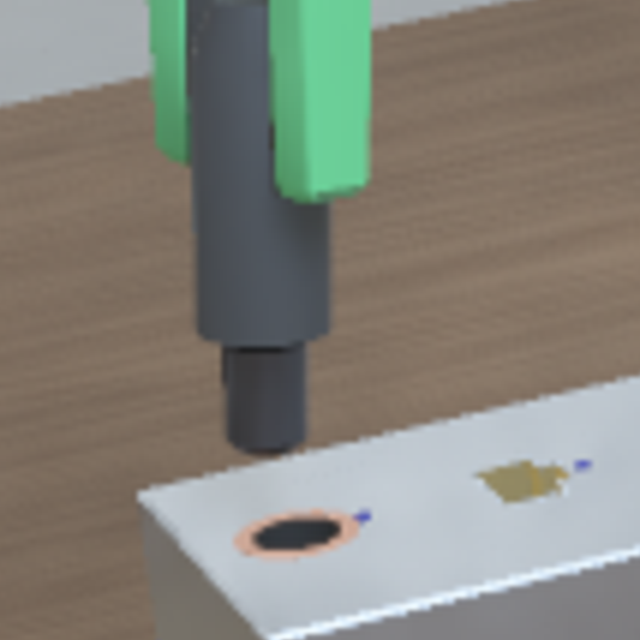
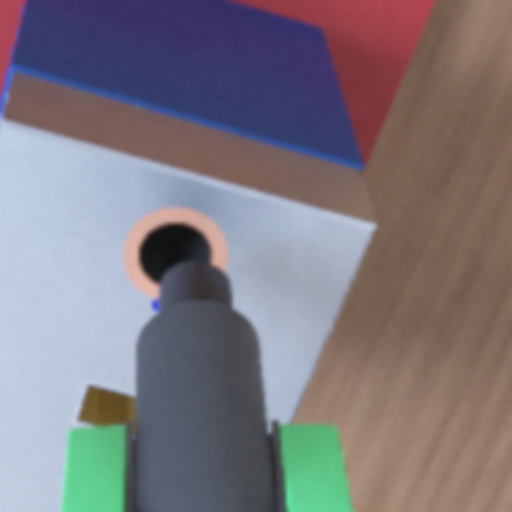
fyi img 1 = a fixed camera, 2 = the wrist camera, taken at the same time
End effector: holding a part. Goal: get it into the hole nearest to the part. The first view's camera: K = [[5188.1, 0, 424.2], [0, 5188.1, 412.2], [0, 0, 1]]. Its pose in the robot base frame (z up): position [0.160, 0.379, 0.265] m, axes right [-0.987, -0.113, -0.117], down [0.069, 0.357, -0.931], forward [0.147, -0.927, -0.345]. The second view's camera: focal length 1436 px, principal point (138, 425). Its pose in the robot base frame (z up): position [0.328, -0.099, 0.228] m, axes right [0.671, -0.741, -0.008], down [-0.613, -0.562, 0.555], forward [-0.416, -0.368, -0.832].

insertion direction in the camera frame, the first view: [0.12, 0.93, 0.34]

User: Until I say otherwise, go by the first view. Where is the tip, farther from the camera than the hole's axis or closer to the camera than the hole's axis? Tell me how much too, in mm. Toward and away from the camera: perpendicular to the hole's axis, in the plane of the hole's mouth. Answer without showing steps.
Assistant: 1.6 mm farther

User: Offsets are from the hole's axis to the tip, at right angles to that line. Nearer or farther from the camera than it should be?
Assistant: farther
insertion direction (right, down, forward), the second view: [0.01, -0.56, 0.83]
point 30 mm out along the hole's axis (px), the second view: (178, 369)

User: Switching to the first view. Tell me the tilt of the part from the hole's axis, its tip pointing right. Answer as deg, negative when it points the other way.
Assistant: -6

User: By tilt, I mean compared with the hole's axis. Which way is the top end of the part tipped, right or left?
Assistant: It's tipped right.
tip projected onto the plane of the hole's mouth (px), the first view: (278, 531)

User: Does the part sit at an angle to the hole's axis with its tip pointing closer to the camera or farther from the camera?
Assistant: closer

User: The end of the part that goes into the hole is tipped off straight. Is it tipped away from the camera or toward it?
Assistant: toward
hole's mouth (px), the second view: (175, 255)
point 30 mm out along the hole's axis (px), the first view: (263, 287)
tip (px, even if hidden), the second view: (195, 284)
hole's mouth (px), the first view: (297, 534)
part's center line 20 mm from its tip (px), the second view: (199, 381)
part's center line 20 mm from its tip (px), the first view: (263, 277)
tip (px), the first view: (266, 448)
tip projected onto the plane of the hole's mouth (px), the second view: (193, 249)
